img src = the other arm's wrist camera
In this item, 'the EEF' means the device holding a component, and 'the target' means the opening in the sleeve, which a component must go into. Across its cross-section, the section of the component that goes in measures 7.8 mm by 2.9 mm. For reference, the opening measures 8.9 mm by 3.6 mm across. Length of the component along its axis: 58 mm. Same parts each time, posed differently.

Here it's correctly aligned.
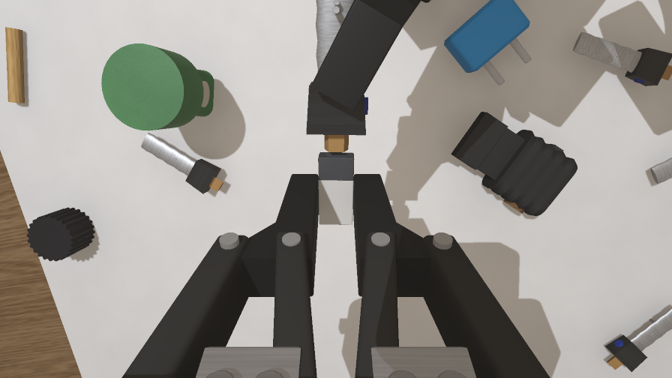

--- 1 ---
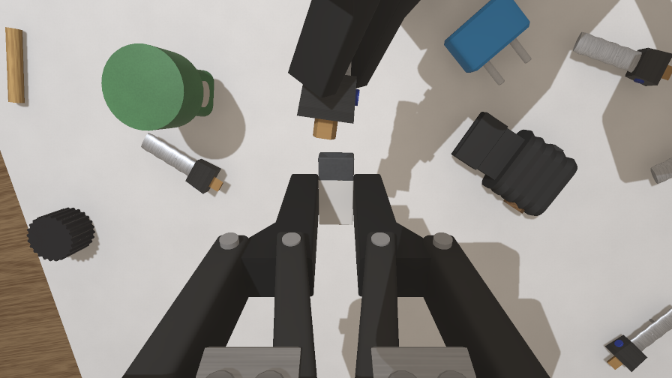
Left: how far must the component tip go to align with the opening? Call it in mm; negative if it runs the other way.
-4.1
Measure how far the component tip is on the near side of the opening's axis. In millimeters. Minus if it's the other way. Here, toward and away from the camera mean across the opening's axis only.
-6.1
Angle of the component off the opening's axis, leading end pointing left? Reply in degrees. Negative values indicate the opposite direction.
8

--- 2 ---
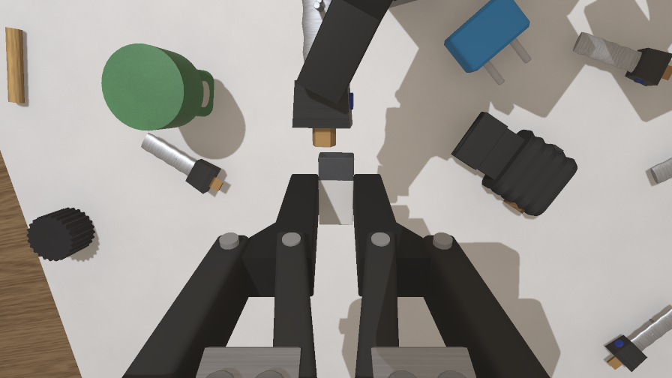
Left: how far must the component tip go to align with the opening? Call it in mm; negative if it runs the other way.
-4.2
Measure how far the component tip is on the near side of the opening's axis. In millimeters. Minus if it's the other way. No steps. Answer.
-2.9
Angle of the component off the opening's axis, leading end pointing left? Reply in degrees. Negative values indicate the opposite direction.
0

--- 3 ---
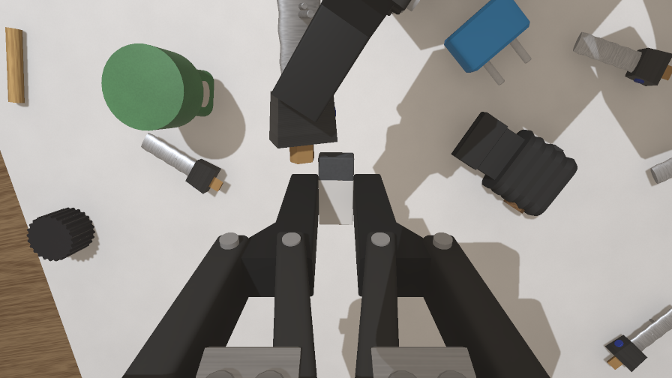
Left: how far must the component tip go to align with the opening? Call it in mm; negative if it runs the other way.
-10.2
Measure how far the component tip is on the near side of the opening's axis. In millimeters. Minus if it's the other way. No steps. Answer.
7.1
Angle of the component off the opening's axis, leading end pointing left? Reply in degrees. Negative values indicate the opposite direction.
0
